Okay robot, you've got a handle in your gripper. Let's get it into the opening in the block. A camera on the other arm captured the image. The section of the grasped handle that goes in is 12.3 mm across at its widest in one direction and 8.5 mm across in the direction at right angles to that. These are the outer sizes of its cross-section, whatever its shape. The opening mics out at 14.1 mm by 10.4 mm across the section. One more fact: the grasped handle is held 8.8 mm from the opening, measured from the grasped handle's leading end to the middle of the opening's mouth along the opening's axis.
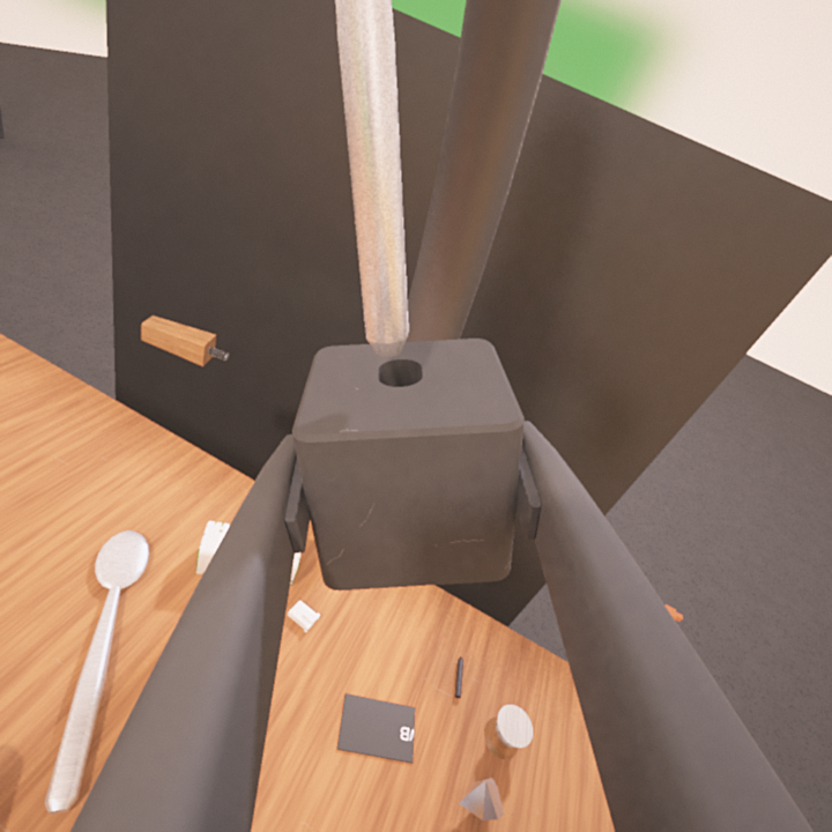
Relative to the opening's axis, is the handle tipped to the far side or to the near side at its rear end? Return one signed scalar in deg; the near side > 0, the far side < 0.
-2.3
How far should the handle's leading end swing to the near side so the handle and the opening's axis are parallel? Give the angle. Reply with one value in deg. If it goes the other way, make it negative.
-2.3
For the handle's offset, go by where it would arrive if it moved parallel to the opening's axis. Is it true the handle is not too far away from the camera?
Yes
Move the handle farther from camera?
Yes
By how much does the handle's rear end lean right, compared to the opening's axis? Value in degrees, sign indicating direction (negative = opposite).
0.1
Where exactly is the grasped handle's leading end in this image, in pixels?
(389, 350)
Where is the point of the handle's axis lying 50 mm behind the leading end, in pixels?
(368, 61)
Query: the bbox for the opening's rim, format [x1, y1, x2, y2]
[378, 359, 422, 387]
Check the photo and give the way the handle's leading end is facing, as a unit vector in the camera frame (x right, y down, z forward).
[0.04, 0.86, 0.50]
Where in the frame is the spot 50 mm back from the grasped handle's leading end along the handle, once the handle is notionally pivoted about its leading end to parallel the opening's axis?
(367, 59)
